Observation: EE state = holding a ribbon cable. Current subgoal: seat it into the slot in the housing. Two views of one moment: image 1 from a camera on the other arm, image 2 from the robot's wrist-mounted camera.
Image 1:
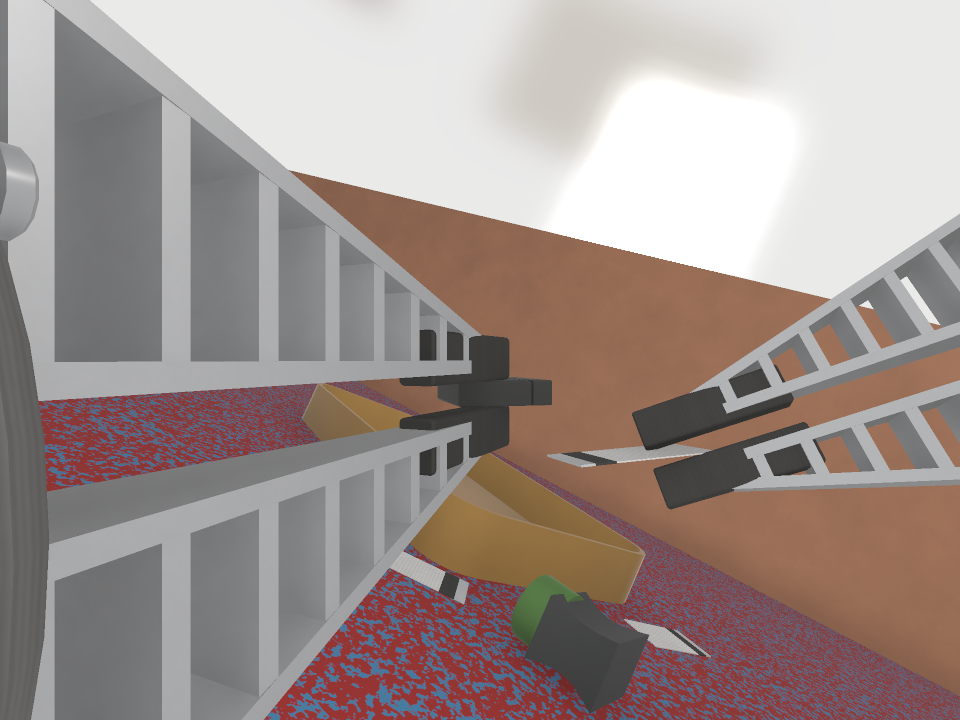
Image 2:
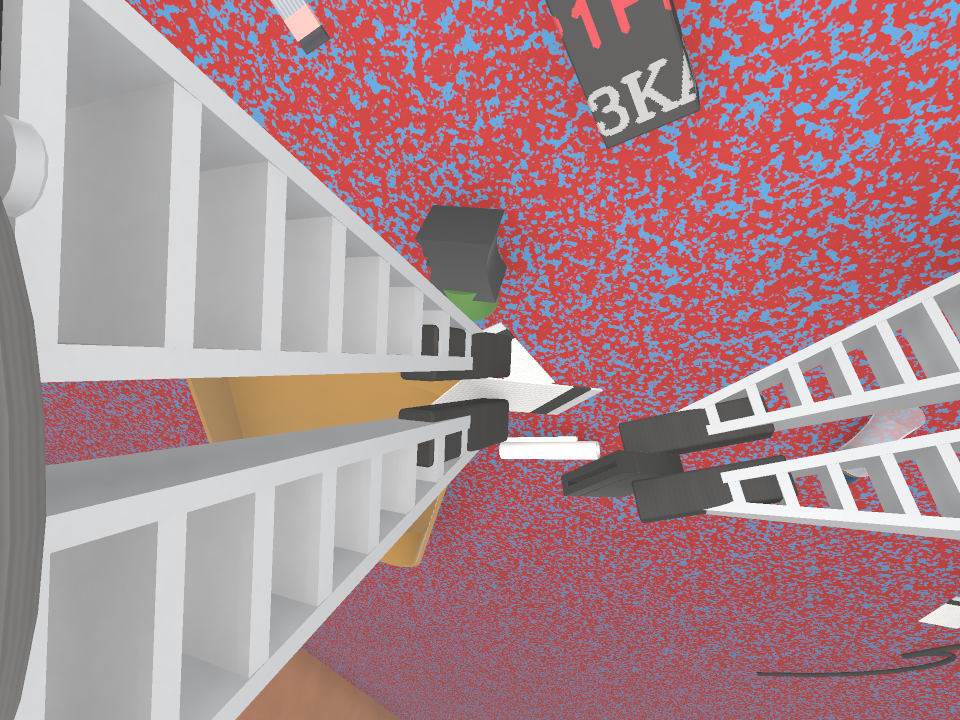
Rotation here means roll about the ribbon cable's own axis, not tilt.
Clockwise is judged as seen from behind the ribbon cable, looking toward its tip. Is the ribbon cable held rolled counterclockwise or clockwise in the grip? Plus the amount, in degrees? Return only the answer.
counterclockwise, 25 degrees

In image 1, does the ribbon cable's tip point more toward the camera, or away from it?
toward

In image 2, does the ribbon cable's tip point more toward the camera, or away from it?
away
